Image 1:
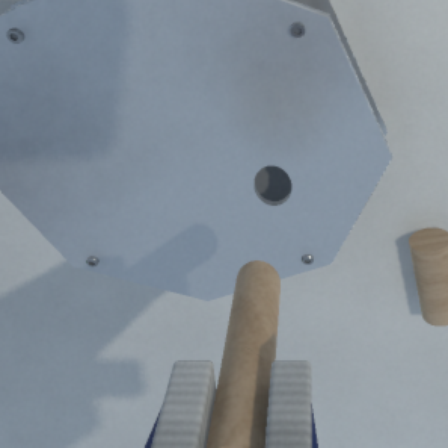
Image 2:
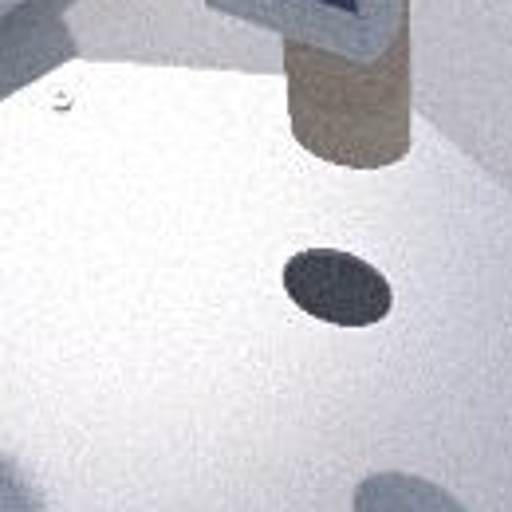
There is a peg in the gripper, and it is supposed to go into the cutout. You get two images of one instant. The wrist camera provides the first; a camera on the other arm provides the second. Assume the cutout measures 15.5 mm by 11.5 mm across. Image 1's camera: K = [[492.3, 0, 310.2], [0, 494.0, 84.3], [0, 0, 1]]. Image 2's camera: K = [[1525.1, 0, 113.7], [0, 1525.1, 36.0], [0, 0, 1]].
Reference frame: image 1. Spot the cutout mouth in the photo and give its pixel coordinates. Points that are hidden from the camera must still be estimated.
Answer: (272, 186)
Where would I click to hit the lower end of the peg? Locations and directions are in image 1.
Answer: (258, 283)
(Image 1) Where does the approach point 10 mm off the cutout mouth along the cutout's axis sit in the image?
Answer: (270, 209)
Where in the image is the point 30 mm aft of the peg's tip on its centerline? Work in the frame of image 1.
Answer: (242, 410)
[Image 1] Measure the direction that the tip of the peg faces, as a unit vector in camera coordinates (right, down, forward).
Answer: [0.00, -0.41, 0.91]
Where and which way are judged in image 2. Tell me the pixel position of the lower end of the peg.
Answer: (349, 130)
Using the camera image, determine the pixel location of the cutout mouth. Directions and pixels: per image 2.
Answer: (336, 286)
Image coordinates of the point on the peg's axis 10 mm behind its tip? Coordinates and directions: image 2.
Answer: (346, 70)
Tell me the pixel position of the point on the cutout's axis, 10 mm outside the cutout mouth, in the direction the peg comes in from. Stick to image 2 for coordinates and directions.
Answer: (338, 242)
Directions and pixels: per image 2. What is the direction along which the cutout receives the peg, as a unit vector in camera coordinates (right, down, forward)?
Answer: [0.08, 0.68, 0.73]
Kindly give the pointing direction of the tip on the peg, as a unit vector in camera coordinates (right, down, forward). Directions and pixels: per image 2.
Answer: [0.14, 0.71, 0.69]
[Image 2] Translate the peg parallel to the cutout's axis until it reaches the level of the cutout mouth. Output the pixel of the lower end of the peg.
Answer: (341, 294)
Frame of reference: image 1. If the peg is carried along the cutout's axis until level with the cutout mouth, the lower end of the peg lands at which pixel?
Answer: (270, 189)
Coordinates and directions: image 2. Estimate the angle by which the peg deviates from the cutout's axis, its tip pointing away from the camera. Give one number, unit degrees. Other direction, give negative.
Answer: -3
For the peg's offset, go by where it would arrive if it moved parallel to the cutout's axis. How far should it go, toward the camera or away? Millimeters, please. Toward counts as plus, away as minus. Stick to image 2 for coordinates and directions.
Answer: -1.2 mm
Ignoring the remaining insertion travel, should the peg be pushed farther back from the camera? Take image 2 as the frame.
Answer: Yes.
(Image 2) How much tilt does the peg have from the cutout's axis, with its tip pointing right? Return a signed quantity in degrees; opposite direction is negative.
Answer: 4
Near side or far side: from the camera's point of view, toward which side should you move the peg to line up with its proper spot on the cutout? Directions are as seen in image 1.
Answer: Near side
